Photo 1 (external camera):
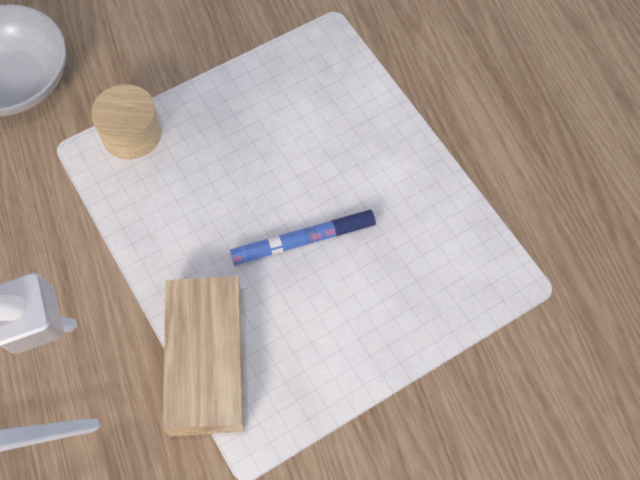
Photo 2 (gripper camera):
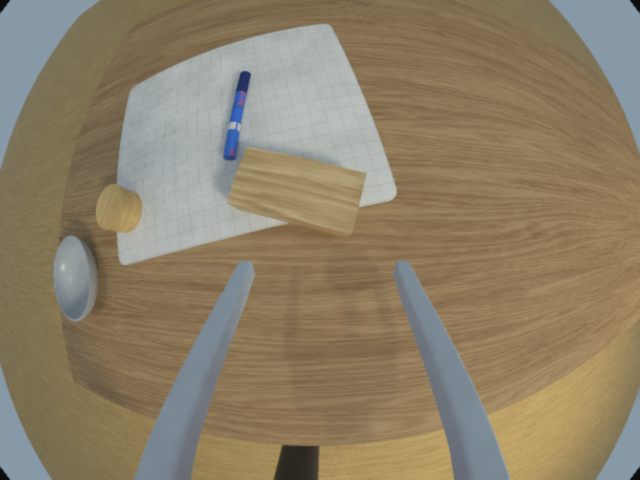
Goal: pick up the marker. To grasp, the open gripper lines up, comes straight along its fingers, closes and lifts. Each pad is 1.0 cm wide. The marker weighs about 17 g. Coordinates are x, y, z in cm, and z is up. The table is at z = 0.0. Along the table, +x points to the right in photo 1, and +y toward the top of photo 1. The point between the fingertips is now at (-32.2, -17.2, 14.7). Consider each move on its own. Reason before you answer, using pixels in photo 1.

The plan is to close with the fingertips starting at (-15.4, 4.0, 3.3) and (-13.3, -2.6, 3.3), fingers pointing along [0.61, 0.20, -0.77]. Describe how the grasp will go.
Open fingertips: (319, 186) and (343, 249)
Their height above the table: 3.3 cm
Way in: clear.
Between the pads: nothing. They close 1.8 cm short of it.
Answer: The fingers miss it, and close on air.

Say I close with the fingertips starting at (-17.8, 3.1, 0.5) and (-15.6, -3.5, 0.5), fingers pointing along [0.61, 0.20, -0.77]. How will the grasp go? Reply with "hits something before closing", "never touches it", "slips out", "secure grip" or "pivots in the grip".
Open fingertips: (294, 208) and (317, 270)
Their height above the table: 0.5 cm
Way in: clear.
The fingers overlap it by 1.9 cm from their tips.
Width at the pads: 1.5 cm
Once gripped, the pads press on it head-on.
Weight: about 17 g
Center of mass: (303, 237)
The pads can hold that.
Answer: secure grip

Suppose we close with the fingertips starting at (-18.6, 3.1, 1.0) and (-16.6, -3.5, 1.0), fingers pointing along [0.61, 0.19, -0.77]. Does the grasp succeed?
Open fingertips: (285, 205) and (306, 269)
Their height above the table: 1.0 cm
Way in: clear.
The fingers overlap it by 1.1 cm from their tips.
Width at the pads: 1.5 cm
Once gripped, the pads press on it about 5° from head-on.
Weight: about 17 g
Center of mass: (303, 237)
The pads can hold that.
Answer: Yes

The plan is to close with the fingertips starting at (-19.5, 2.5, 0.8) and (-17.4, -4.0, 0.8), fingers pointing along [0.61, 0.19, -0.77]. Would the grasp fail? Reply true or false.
Open fingertips: (277, 211) and (297, 275)
Their height above the table: 0.8 cm
Way in: clear.
The fingers overlap it by 1.4 cm from their tips.
Width at the pads: 1.5 cm
Once gripped, the pads press on it head-on.
Weight: about 17 g
Center of mass: (303, 237)
The pads can hold that.
Answer: false
